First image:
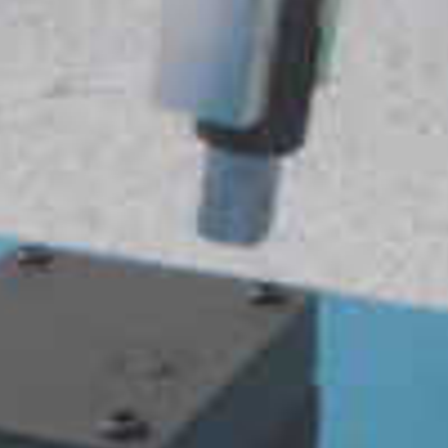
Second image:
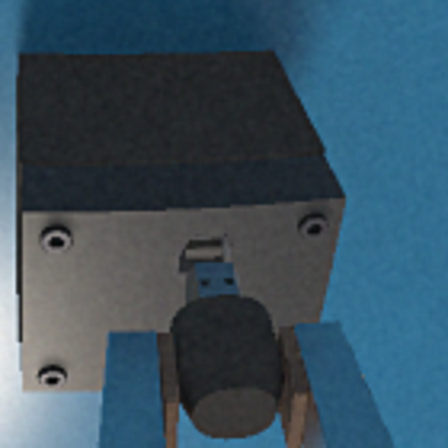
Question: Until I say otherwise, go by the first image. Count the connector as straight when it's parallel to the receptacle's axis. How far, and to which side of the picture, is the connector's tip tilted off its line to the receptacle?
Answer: 8.2° to the left

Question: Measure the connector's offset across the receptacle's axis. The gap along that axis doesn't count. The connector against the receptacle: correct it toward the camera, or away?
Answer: away

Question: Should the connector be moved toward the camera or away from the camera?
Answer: away from the camera

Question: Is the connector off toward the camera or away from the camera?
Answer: toward the camera

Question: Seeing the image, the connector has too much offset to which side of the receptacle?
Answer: The right
